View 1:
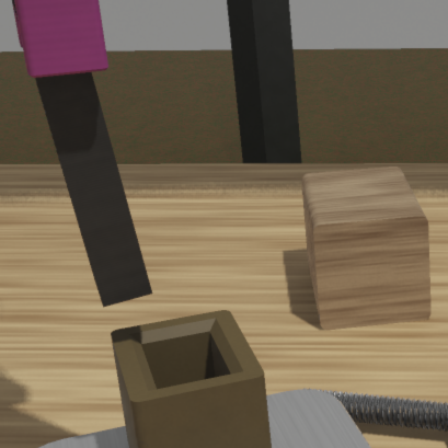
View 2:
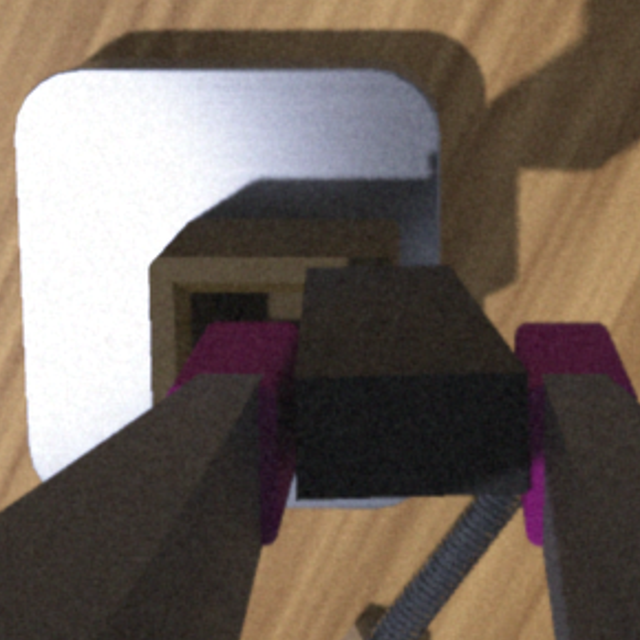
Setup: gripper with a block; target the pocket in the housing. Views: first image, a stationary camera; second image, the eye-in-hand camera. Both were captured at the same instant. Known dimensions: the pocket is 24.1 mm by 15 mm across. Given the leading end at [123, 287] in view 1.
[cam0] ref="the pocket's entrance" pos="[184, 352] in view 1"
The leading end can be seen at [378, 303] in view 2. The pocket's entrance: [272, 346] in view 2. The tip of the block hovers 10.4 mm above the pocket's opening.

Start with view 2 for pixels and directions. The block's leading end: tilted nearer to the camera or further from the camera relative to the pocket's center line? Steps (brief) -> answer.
Leading end at [378, 303]
50 mm back along its center line: [398, 381]
If it were straight, that would be at [355, 436]
The difference has a component of 63.4 px nearer to the camera
At about 9.7 px/mm, that's 63.4 / 9.7 = 6.5 mm
Its back end leans asin(6.5 / 50) = 7° that way, so its leading end points further from the camera
=> Further

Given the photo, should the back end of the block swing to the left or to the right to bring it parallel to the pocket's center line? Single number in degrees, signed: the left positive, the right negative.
+3

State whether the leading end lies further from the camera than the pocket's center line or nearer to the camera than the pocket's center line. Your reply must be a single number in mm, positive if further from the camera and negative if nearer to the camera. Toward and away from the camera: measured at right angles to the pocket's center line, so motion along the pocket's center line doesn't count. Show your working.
View 2: leading end at [378, 303], pocket at [272, 346]
View 1: leading end at [123, 287], pocket at [184, 352]
Let g be the gap along the axis, d the offset away from view 2's camera, and s the offset to the right in view 2
s ≈ 12.4 mm
In view 2 it looks -10.6 mm out along the axis: 0.31 g + 0.94 d - 0.09 s = -10.6
In view 1 it looks 15.7 mm out along the axis: 0.9 g - 0.08 d + 0.43 s = 15.7
Solving: g = 10.3 mm, d = -13.5 mm
=> -13.5

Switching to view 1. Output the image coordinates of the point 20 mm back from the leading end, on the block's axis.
[98, 200]

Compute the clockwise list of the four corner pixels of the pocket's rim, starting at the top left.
[139, 335], [208, 323], [231, 369], [157, 384]

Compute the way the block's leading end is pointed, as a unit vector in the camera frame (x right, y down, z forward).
[0.15, 0.92, 0.35]

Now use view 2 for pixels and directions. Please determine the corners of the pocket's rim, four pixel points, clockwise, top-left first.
[187, 295], [355, 295], [356, 396], [190, 396]

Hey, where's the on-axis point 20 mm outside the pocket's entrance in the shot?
[253, 391]

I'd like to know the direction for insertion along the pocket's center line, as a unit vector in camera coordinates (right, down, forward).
[0.00, -0.14, 0.99]

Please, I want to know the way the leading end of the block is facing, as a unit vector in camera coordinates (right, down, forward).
[-0.09, -0.03, 1.00]

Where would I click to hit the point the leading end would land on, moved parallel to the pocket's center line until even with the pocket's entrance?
[381, 284]

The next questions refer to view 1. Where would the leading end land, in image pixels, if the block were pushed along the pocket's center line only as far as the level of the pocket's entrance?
[129, 330]

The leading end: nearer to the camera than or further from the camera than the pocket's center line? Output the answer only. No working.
Further

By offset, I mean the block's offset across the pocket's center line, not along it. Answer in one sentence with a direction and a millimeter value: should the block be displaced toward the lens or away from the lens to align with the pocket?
It should be displaced 14.9 mm toward the lens.

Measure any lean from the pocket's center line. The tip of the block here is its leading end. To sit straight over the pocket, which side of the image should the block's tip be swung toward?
Left

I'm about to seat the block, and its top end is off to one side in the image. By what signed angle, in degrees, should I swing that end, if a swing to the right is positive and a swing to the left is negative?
7°
